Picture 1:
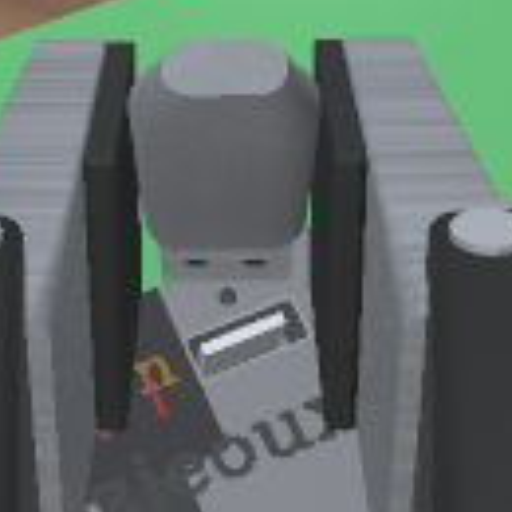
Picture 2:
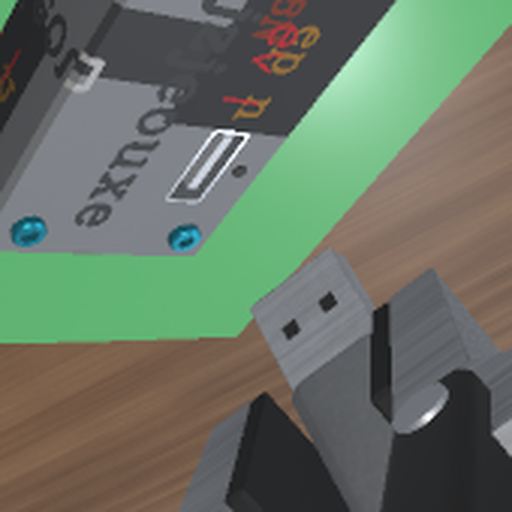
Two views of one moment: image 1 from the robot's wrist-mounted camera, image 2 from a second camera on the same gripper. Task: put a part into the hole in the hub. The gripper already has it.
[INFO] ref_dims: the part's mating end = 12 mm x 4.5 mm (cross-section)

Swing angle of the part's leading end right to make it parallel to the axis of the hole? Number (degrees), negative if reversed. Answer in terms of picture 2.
+2

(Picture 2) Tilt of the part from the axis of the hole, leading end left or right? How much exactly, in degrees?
Left, 2 deg

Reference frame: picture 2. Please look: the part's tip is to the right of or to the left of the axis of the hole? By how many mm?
Right, 4 mm

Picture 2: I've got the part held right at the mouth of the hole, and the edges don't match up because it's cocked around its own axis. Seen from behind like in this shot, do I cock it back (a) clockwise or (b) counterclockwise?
b

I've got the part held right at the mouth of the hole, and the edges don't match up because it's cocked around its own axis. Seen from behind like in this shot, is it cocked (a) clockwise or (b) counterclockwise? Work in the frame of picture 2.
a

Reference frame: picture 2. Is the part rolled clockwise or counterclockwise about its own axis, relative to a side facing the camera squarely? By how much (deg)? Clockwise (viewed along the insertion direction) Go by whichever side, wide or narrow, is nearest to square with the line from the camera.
Counterclockwise, 17 deg
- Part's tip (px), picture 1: [225, 260]
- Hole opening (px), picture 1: [247, 338]
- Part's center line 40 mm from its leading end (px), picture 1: [224, 70]
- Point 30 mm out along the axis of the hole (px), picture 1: [265, 238]
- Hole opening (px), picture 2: [206, 167]
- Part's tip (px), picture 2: [296, 282]
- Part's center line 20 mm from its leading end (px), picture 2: [377, 424]
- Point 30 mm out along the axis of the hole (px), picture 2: [306, 370]
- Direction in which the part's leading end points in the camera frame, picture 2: [-0.45, -0.74, 0.51]
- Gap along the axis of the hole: 19 mm
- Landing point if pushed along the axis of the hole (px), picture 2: [233, 158]
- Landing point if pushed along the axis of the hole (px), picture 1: [218, 322]
